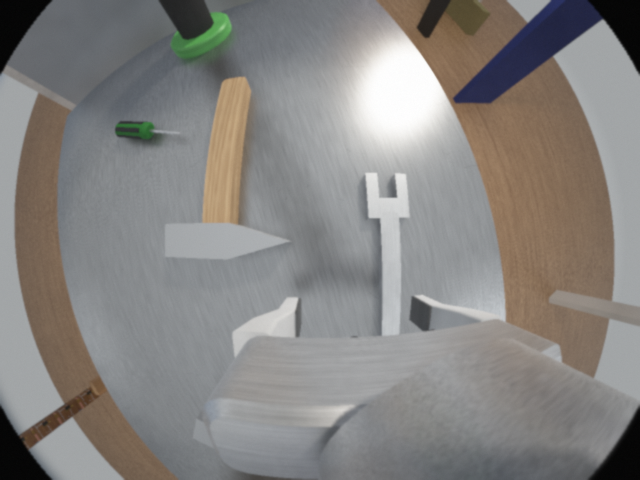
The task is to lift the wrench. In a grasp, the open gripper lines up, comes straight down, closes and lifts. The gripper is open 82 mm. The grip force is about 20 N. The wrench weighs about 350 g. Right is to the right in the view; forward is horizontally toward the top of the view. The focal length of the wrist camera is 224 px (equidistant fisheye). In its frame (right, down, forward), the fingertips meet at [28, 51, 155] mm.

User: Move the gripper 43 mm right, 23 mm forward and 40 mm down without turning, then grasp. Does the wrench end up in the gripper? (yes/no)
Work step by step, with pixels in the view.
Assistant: Open fingertips: [352, 270] and [434, 269]
Their height above the table: 6 mm
Way in: clear.
The fingers overlap it by 4 mm from their tips.
Width at the pads: 17 mm
Once gripped, the pads press on it head-on.
Weight: about 350 g
Center of mass: [389, 279], 8 mm horizontally from the middle of where it's gripped
The pads can hold that.
Answer: yes

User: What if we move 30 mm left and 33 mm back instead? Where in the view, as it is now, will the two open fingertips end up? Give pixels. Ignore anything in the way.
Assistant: [263, 349] and [370, 350]

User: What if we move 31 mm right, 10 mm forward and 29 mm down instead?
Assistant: [340, 287] and [427, 285]

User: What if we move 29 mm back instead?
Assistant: [302, 346] and [406, 342]

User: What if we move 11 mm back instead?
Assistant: [301, 325] and [408, 321]

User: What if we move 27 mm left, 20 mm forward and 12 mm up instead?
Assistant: [259, 286] and [382, 288]
